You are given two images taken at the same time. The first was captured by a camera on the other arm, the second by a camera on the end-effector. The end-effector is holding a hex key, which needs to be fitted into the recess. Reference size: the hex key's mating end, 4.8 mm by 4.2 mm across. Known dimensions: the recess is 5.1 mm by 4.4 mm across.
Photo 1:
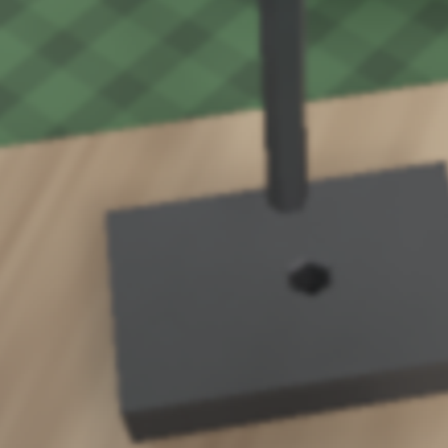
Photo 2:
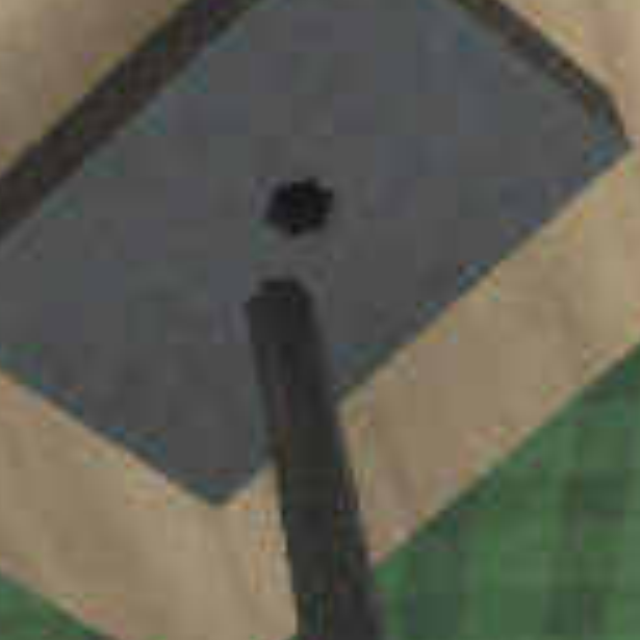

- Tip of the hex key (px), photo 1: (287, 201)
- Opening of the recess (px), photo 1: (310, 276)
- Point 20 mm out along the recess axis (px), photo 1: (295, 168)
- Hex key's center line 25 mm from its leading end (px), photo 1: (282, 20)
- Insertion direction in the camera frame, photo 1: [0.03, 0.52, 0.85]
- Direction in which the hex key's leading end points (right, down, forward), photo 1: [-0.04, 0.63, 0.78]
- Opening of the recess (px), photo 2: (300, 211)
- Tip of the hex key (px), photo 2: (280, 304)
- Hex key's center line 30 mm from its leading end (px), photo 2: (328, 553)
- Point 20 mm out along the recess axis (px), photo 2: (337, 388)
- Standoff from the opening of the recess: 12 mm
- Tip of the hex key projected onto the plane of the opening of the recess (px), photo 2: (262, 205)
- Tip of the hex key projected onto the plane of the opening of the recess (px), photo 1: (296, 261)
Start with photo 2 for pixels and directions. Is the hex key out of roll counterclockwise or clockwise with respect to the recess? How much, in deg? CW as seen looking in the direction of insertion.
Clockwise, 22°
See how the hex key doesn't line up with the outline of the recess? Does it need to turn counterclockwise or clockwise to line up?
counterclockwise
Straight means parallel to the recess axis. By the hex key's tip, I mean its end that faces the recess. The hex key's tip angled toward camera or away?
away
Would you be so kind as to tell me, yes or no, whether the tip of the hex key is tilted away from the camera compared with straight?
Yes
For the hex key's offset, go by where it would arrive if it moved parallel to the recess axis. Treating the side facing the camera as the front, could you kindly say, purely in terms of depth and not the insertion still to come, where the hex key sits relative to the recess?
In front of it
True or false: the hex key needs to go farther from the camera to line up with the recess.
True
